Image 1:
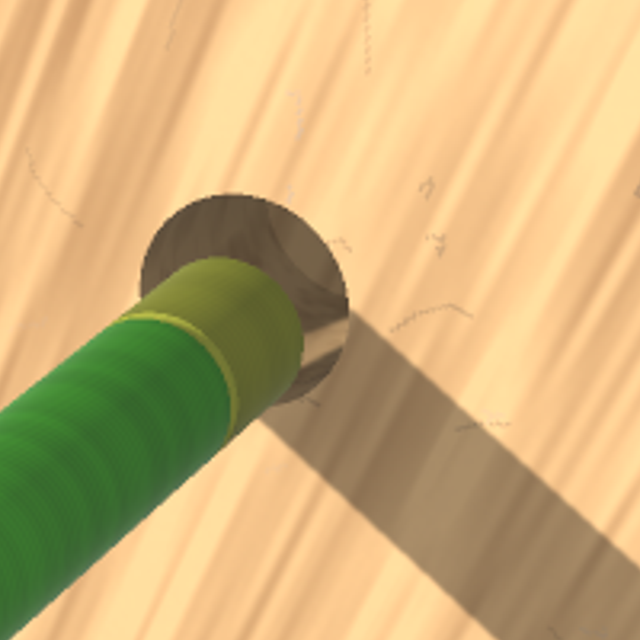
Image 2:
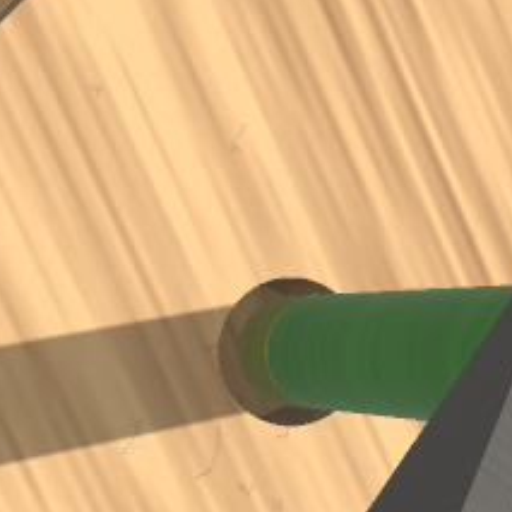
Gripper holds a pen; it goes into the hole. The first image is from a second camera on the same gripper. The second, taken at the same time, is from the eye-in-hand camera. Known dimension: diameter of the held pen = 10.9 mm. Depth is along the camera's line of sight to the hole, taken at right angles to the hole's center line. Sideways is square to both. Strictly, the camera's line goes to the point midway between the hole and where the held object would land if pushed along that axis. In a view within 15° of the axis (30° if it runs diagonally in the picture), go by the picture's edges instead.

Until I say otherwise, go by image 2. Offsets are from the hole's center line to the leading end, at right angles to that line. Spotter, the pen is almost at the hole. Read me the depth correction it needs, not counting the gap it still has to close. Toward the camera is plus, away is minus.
-1 mm

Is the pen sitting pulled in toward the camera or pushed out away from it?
Pulled in toward the camera, 1 mm.

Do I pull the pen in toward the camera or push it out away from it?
Push it out away from the camera, 1 mm.
